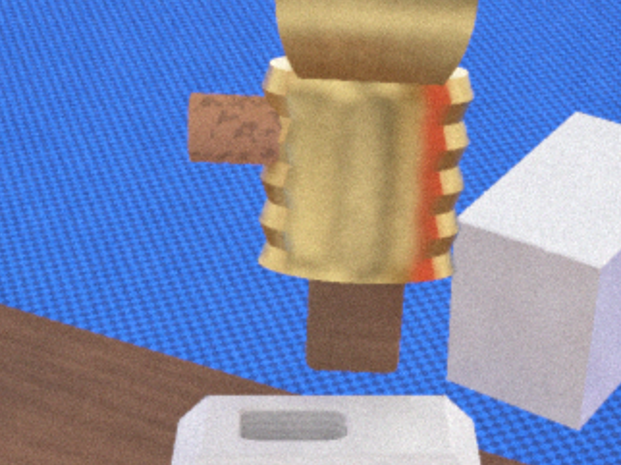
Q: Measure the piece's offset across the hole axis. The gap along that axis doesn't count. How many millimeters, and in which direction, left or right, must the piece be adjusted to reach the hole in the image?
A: 4 mm, left
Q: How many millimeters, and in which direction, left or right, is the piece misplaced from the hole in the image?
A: 4 mm, right
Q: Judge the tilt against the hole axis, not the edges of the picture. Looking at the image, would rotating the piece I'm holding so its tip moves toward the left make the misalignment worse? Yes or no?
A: Yes
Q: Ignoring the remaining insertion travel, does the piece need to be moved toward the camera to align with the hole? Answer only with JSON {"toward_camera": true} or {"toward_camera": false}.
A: {"toward_camera": true}
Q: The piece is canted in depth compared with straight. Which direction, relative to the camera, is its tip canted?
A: Toward the camera
